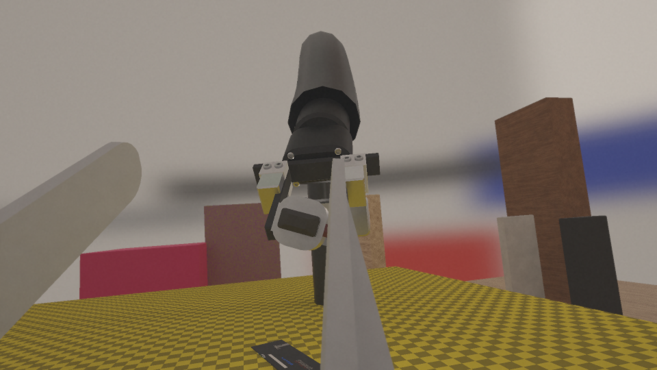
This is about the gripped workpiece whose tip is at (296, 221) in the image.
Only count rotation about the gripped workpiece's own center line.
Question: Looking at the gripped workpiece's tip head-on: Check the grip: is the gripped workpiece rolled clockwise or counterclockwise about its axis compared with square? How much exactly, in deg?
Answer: Clockwise, 19 degrees

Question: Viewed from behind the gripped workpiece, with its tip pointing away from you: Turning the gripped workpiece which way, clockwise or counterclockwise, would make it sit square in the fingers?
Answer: Clockwise

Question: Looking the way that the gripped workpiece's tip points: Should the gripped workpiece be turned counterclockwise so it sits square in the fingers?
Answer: No

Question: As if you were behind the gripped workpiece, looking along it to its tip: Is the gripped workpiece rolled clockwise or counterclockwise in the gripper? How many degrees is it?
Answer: Counterclockwise, 19 degrees
